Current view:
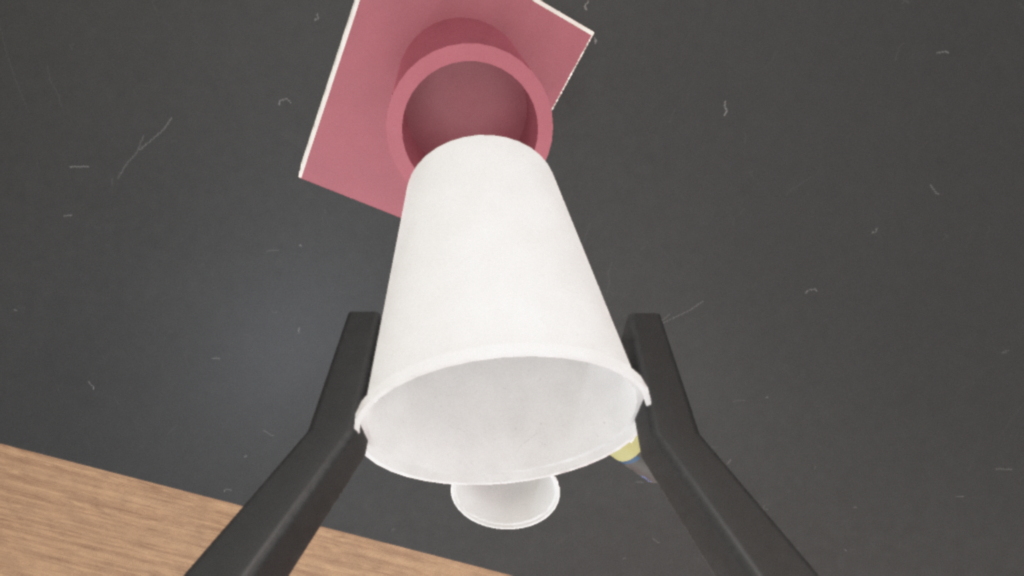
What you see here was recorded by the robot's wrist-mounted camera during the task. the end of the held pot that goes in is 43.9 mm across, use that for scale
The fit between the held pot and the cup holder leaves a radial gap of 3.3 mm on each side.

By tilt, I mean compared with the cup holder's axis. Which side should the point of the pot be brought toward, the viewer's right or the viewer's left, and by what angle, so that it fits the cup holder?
The viewer's left, 3°

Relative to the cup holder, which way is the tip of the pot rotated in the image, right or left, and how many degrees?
Right, 3 degrees

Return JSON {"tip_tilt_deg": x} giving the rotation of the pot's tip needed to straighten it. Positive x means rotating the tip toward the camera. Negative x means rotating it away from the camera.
{"tip_tilt_deg": -17}

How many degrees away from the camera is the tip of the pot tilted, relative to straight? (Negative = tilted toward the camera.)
-17°

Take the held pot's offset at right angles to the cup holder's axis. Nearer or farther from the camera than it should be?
farther

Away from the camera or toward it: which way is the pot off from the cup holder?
away
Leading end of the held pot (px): (481, 198)
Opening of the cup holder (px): (470, 133)
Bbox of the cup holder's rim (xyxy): [402, 61, 537, 196]
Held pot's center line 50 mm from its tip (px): (495, 339)
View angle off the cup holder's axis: 17°
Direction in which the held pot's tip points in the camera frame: [-0.09, -0.77, 0.63]
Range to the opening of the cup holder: 20.8 cm
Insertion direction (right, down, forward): [-0.10, -0.55, 0.83]
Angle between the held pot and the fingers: 7°
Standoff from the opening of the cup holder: 51.7 mm
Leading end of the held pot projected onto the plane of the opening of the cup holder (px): (471, 142)
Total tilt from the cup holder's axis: 17°
